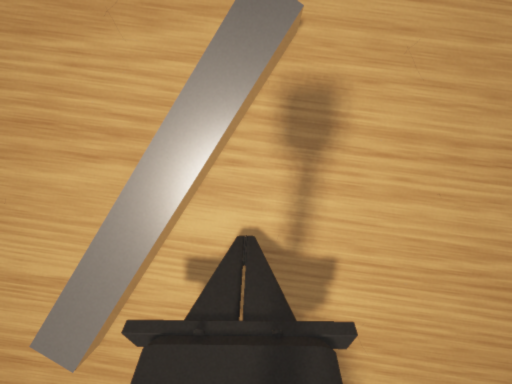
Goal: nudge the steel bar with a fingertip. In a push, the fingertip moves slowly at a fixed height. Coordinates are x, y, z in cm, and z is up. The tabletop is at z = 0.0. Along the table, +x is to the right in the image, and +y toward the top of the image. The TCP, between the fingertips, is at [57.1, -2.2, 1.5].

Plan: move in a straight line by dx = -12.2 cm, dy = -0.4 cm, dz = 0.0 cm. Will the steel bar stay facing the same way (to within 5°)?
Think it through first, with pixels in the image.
The push goes from [245, 237] to [68, 242].
In the image, it goes mostly left.
The center of mass is at [163, 189].
The push's line passes below the center of mass.
Pushing left, below the center of mass, turns it clockwise.
Answer: No.
